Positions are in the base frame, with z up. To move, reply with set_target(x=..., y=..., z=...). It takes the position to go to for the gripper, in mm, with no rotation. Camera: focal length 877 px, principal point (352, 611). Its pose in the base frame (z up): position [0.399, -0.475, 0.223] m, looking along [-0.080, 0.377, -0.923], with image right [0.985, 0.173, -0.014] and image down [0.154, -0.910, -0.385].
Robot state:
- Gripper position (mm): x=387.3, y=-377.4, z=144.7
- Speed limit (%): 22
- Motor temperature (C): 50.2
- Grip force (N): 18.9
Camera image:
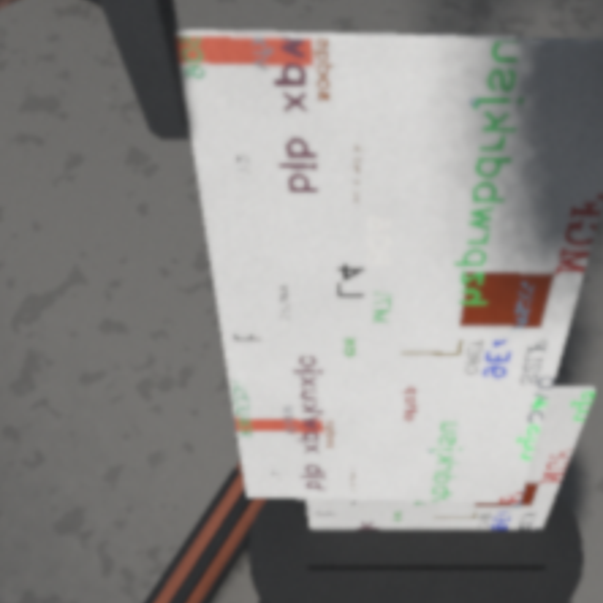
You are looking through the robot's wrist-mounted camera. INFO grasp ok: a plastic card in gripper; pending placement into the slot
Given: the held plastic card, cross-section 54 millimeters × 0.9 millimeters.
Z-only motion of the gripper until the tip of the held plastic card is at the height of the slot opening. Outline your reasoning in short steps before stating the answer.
Now at x=387.3, y=-377.4, z=144.7
Move by x=0.0, y=0.0, z=-29.0
x: 387.3 + 0.0 = 387.3
y: -377.4 + 0.0 = -377.4
z: 144.7 - 29.0 = 115.7
So: set_target(x=387.3, y=-377.4, z=115.7)
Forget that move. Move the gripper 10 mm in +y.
set_target(x=387.3, y=-367.4, z=144.7)
